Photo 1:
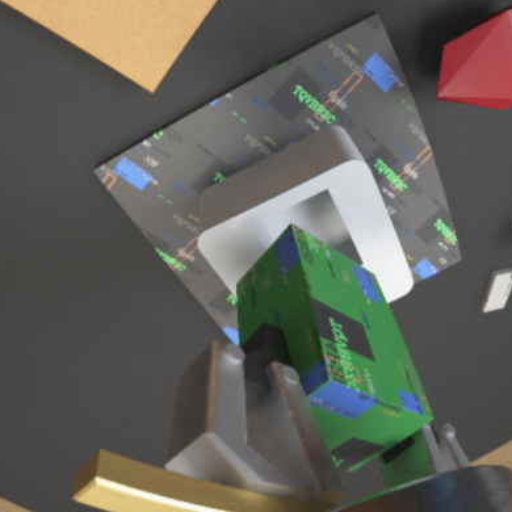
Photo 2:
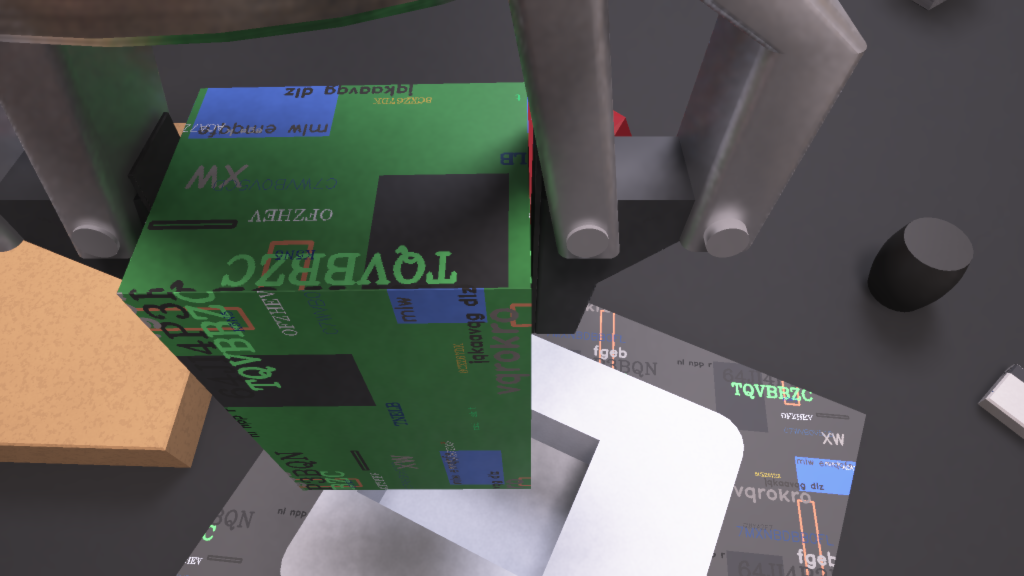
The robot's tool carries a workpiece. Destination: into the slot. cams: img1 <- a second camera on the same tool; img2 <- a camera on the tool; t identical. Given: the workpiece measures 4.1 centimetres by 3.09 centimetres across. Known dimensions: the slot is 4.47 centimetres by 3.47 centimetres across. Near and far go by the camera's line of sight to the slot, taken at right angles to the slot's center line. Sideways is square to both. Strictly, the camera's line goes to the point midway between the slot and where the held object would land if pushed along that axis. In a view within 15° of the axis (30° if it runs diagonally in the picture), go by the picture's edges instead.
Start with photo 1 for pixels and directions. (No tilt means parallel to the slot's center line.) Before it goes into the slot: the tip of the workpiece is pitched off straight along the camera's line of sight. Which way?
Away from the lens
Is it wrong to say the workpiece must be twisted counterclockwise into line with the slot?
Yes
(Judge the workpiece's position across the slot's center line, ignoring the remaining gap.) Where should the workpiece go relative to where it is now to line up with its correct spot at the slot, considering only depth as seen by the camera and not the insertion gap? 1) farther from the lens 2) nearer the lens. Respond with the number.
1
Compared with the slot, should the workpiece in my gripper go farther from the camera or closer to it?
It should go farther from the camera.
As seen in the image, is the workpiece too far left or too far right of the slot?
Too far left
